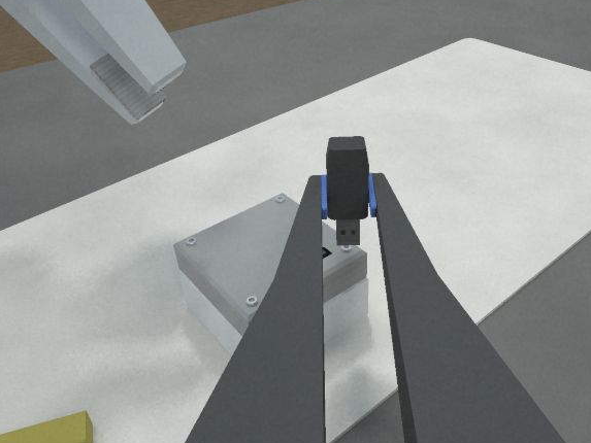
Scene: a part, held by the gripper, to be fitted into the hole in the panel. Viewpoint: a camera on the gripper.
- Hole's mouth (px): (317, 253)
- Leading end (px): (347, 239)
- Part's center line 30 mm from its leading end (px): (347, 164)
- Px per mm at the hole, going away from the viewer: 1.7
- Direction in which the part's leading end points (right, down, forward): [0.04, 0.83, 0.55]
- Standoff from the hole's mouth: 11.1 mm
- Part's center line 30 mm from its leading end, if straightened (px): (346, 167)
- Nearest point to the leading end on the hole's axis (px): (316, 229)
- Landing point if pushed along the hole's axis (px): (348, 263)
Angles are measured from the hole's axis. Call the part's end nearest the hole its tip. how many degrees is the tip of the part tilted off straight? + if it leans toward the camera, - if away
+3°
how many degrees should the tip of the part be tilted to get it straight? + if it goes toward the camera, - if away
-3°
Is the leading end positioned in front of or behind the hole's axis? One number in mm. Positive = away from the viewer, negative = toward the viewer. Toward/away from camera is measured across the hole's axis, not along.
-6.3
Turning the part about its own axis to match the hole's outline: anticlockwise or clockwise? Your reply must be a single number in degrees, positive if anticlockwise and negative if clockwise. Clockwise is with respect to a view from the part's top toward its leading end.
38
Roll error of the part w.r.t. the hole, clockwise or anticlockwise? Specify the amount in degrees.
Clockwise, 38°
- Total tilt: 3°
